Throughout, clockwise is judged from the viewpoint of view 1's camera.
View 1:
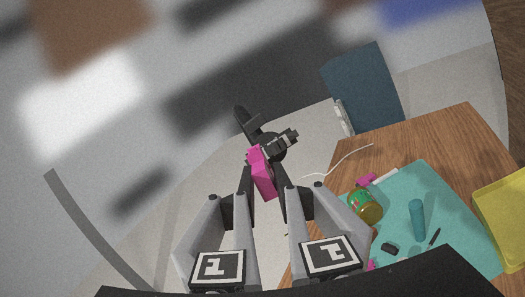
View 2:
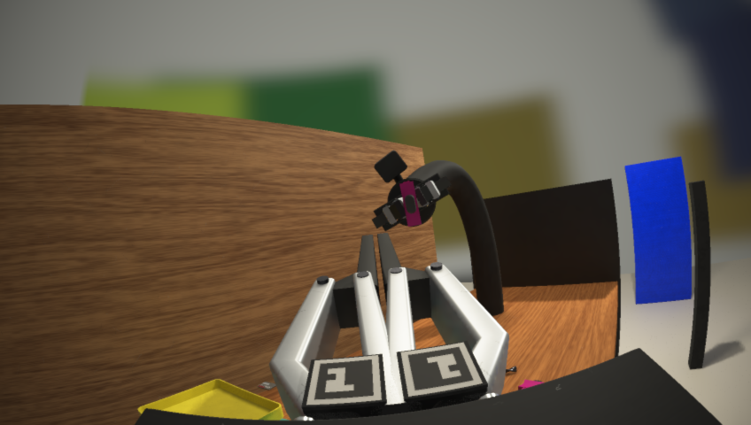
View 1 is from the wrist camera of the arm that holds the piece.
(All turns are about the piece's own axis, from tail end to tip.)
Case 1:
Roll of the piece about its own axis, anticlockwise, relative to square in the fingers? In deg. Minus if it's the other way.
+19.1
